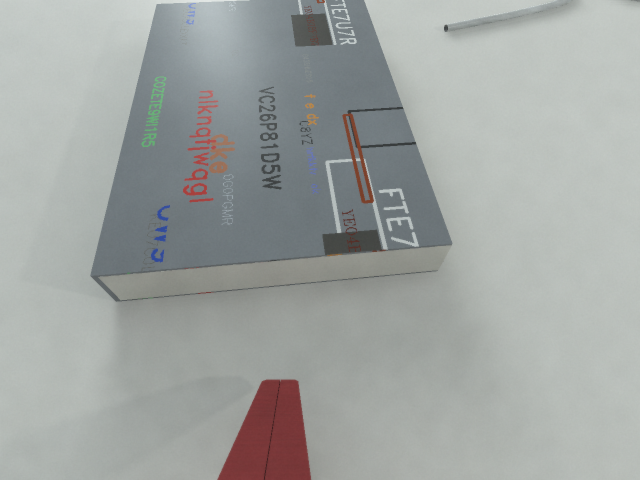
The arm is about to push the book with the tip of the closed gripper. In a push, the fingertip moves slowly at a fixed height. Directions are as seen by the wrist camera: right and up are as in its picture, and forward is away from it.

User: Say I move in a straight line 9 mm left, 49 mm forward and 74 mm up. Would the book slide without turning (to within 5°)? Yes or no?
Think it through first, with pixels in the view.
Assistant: The push goes from (280, 384) to (271, 170).
In the view, it goes mostly up.
The center of mass is at (269, 111).
The push's line passes through the center of mass.
Pushing up, through the center of mass, slides it with almost no turn.
Answer: Yes
